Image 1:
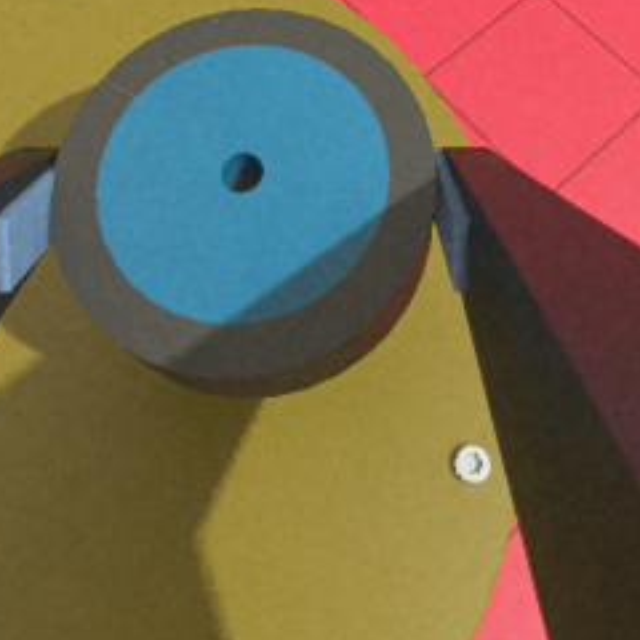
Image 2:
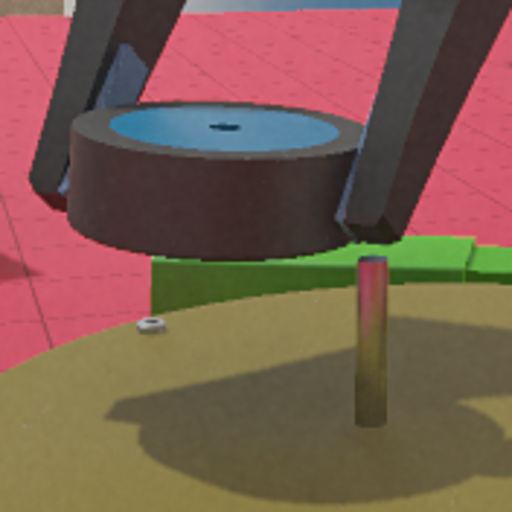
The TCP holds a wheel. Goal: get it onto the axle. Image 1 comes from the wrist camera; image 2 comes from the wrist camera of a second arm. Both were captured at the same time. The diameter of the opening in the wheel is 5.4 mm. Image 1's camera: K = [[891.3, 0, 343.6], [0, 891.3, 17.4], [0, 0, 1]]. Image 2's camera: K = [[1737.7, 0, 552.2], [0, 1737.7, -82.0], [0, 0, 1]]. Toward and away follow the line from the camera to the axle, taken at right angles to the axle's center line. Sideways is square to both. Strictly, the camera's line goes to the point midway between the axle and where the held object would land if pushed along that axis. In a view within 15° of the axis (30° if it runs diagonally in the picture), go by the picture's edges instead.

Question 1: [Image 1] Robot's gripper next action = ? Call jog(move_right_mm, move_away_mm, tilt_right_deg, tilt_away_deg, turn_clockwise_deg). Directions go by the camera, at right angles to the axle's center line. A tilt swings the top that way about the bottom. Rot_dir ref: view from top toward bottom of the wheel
jog(-23.4, 15.9, 3, -2, 0)
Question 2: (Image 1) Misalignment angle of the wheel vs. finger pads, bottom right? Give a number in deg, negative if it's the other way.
3
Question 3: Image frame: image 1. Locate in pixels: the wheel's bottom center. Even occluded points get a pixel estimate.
[259, 214]
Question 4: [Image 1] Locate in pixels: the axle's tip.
[65, 211]
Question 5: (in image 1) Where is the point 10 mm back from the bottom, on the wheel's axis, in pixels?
[249, 189]
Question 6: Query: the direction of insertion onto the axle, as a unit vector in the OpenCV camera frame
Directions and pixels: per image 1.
[0.00, 0.52, 0.85]
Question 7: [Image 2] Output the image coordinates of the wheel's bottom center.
[219, 223]
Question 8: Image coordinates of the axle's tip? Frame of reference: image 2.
[372, 258]
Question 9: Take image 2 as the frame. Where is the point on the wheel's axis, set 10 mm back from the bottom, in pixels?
[223, 163]
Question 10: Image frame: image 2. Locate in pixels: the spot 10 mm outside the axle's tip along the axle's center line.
[373, 195]
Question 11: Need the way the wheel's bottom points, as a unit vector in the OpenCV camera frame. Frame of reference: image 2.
[-0.07, 1.00, 0.06]
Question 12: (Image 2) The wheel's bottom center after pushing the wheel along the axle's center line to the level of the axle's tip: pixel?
[219, 240]
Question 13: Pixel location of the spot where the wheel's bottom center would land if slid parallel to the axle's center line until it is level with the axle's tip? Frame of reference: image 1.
[261, 220]
